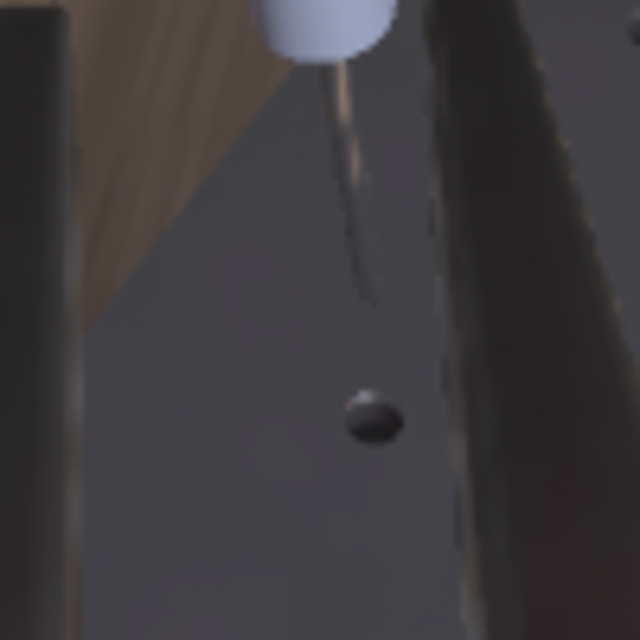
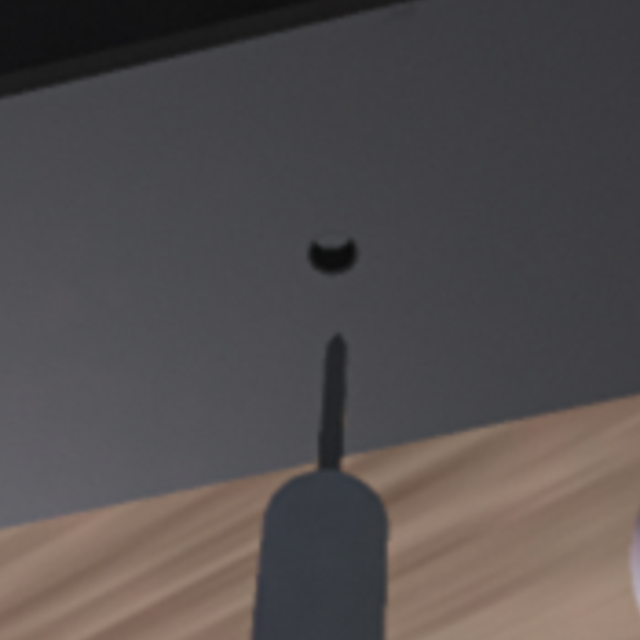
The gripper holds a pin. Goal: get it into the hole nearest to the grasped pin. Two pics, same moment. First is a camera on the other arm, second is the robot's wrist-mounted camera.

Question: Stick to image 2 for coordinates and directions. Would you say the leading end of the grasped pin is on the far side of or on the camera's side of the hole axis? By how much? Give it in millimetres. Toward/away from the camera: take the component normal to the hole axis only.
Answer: 0.9 mm to the camera's side

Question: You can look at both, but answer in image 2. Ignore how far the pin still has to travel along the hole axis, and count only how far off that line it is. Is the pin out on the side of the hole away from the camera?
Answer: No

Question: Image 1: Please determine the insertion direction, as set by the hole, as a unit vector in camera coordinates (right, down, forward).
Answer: [-0.01, 0.59, 0.81]

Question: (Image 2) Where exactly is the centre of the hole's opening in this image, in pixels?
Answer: (333, 253)

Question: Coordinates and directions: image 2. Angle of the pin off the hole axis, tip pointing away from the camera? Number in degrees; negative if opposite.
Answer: +9

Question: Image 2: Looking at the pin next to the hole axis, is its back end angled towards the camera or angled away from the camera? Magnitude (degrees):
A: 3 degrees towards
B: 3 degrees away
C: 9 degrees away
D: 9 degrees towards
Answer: D

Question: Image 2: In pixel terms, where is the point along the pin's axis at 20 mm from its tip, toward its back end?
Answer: (330, 458)

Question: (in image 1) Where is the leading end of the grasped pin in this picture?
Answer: (373, 306)

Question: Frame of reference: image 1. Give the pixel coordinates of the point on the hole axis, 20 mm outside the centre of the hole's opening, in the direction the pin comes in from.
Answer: (392, 247)

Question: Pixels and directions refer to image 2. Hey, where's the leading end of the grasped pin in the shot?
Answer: (338, 334)

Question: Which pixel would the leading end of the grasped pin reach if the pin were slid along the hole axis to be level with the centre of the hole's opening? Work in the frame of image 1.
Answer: (362, 411)

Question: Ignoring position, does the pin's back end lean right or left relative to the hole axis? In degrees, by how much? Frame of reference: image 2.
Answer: 3 degrees left

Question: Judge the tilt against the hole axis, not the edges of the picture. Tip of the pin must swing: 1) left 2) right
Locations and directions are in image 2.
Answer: 1

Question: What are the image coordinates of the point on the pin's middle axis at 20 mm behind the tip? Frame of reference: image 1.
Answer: (340, 109)

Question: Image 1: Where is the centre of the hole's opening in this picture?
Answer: (373, 418)

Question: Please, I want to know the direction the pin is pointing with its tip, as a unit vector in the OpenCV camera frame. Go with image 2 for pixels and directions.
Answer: [0.07, -0.58, 0.81]

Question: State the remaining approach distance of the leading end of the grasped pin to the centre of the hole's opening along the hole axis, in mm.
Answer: 12.5 mm

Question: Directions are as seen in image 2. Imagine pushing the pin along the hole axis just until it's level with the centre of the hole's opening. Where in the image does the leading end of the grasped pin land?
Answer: (331, 243)

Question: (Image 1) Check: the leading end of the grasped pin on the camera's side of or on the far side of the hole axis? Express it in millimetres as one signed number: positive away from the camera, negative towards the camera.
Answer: +0.5

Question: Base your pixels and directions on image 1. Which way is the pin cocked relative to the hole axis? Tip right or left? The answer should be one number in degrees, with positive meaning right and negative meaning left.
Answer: +9

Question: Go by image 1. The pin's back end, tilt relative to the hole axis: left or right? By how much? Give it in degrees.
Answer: 9 degrees left
